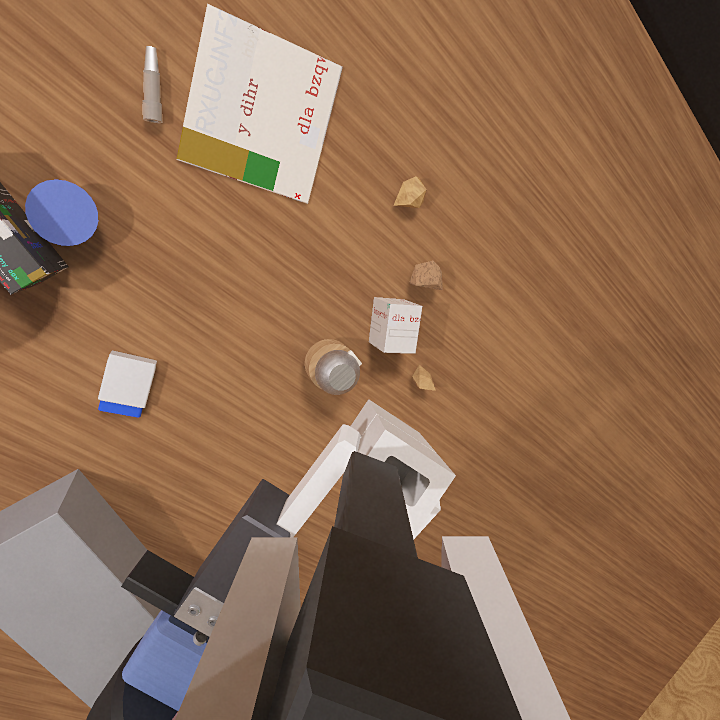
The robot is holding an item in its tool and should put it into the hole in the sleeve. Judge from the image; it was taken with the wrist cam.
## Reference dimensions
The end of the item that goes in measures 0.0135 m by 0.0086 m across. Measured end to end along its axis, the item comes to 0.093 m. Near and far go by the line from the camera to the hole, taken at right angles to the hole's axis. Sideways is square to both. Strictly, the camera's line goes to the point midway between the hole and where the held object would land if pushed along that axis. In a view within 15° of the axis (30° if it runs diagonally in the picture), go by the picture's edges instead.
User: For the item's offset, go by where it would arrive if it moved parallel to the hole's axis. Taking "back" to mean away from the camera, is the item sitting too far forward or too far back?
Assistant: too far forward

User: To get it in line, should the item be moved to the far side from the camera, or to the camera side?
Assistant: To the far side from the camera, 6.4 mm.

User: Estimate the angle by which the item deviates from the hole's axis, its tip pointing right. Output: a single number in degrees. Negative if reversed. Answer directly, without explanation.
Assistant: 4

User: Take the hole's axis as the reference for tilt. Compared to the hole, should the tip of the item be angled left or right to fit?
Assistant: Left.

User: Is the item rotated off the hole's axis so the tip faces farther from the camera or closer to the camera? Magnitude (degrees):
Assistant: 3 deg farther

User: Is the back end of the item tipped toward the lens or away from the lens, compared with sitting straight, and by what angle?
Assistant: Toward the lens, 3°

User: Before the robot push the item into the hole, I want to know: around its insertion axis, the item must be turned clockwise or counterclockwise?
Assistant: Clockwise

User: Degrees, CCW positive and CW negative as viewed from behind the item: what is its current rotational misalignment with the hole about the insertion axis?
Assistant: 13°

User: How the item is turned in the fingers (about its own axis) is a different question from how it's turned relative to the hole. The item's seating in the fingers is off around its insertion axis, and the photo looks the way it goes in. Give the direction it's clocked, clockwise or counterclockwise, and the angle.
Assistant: clockwise, 21°

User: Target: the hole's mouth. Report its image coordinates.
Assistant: (401, 481)

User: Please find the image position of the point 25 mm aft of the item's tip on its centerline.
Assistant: (370, 505)

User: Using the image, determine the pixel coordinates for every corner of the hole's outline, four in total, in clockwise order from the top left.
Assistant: (390, 453), (431, 480), (413, 508), (371, 481)

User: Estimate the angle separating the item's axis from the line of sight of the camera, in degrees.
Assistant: 17

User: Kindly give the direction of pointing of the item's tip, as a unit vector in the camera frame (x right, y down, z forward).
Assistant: [0.02, -0.05, 1.00]

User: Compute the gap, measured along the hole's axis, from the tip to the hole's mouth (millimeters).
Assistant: 2.1

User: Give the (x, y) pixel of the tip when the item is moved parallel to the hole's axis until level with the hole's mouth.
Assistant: (369, 470)

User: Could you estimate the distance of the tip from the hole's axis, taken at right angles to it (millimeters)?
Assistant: 9.7
